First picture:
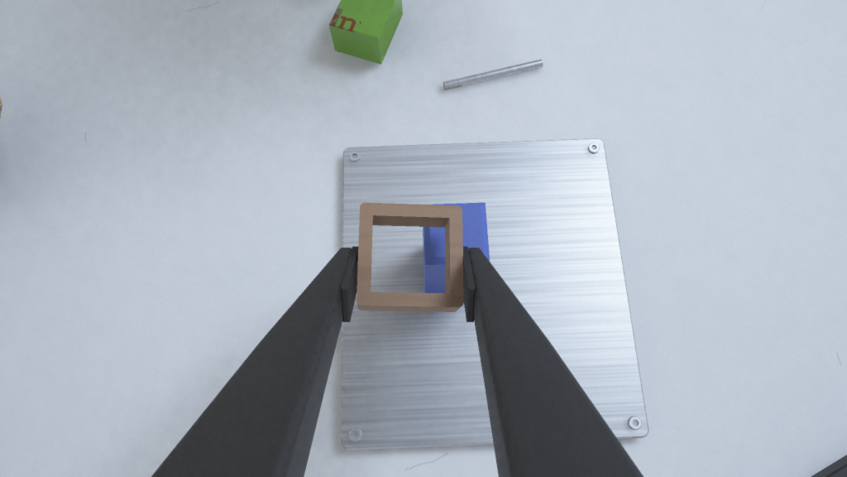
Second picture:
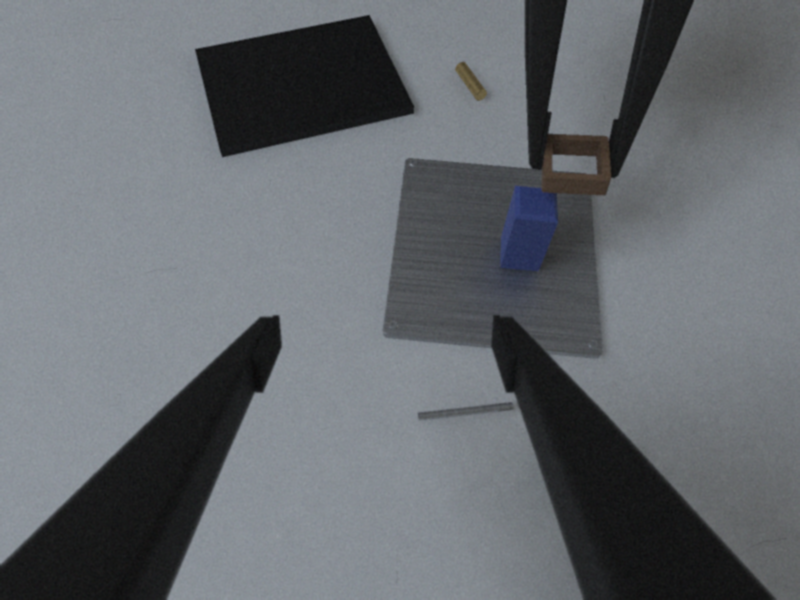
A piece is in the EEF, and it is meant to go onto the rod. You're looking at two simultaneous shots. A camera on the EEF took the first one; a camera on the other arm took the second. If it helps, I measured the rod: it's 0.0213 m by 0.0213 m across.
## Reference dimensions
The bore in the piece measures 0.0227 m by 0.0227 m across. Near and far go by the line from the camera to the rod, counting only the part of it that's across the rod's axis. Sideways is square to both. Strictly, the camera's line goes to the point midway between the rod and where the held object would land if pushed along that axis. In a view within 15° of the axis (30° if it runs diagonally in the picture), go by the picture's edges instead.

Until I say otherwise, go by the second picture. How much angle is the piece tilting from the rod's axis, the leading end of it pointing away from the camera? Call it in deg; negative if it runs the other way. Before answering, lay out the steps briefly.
Leading end at (573, 171)
10 mm back along its center line: (576, 156)
If it were straight, that would be at (578, 157)
The difference has a component of 0.3 px away from the camera
At about 1.51 px/mm, that's 0.3 / 1.51 = 0.2 mm
Its rear end leans asin(0.2 / 10) = 1° that way, so its leading end points towards the camera
Answer: -1

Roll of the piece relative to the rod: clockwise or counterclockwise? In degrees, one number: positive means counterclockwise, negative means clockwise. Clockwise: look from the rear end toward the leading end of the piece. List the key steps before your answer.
Across its leading end, its midline runs from (541, 170) to (605, 173)
Matched to the rod, that would run from (541, 171) to (605, 172)
So it's rolled about 2° clockwise
Answer: -2

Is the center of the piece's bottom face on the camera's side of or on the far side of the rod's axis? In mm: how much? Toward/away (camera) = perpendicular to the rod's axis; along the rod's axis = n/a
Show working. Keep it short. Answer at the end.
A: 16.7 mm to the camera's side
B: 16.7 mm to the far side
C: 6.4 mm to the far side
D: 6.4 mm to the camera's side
The second picture: leading end at (573, 171), rod at (537, 201)
The first picture: leading end at (408, 261), rod at (456, 231)
Let g be the gap along the axis, d the offset away from the second picture's camera, and s the offset to the right in the second picture
s ≈ 11.7 mm
In the second picture it looks 18.6 mm out along the axis: 0.66 g + 0.75 d - 0.02 s = 18.6
In the first picture it looks -11.7 mm out along the axis: 0.33 g - 0.94 d + 0.07 s = -11.7
Solving: g = 9.6 mm, d = 16.7 mm
Answer: B

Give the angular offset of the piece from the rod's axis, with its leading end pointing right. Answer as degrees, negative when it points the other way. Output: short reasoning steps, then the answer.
Leading end at (573, 171)
10 mm back along its center line: (576, 156)
If it were straight, that would be at (578, 157)
The difference has a component of 2.2 px left
At about 2.12 px/mm, that's 2.2 / 2.12 = 1.0 mm
Its rear end leans asin(1.0 / 10) = 6° that way, so its leading end points right
Answer: 6

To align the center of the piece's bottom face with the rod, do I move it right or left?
left

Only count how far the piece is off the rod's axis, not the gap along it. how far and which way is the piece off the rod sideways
11.7 mm right
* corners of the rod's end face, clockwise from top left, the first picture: (428, 207), (480, 205), (484, 255), (431, 257)
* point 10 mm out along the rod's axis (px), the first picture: (457, 221)
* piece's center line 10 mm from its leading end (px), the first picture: (411, 254)
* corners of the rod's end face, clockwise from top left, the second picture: (519, 186), (554, 189), (554, 216), (519, 213)
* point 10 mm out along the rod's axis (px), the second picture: (541, 188)
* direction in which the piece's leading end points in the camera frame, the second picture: [0.08, 0.55, 0.83]
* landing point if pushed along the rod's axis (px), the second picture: (568, 184)
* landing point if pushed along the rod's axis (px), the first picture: (409, 269)
